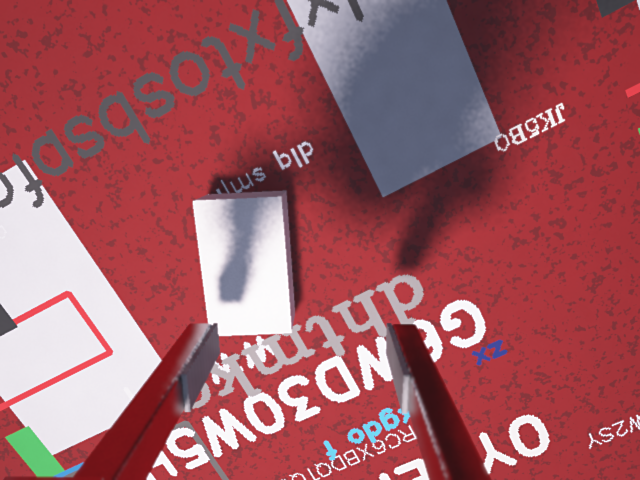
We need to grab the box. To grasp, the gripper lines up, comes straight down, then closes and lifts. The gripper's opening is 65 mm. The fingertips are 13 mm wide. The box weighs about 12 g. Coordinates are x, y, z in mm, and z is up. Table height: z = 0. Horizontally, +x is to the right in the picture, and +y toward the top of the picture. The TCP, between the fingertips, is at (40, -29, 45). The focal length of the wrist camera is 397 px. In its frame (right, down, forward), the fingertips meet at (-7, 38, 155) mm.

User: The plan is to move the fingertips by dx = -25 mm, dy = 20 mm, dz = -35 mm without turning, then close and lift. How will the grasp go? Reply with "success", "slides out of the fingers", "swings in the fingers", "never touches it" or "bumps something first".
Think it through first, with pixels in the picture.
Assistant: Open fingertips: (183, 262) and (322, 261)
Their height above the table: 10 mm
Way in: clear.
The fingers overlap it by 11 mm from their tips.
Width at the pads: 37 mm
Once gripped, the pads press on it head-on.
Weight: about 12 g
Center of mass: (248, 262), 0 mm horizontally from the middle of where it's gripped
The pads can hold that.
Answer: success
